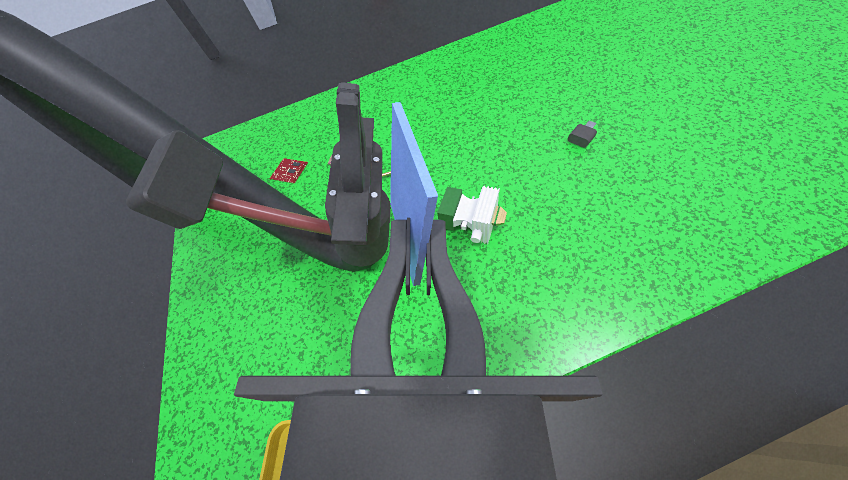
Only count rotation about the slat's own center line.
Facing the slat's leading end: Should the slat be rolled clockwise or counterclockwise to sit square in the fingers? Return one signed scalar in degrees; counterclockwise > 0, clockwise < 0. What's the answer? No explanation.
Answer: -5

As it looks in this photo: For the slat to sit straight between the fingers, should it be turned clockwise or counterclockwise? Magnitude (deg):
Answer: Counterclockwise, 5 degrees

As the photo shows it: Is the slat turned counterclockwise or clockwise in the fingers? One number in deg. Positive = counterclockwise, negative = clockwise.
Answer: -5

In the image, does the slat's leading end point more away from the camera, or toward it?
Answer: Away
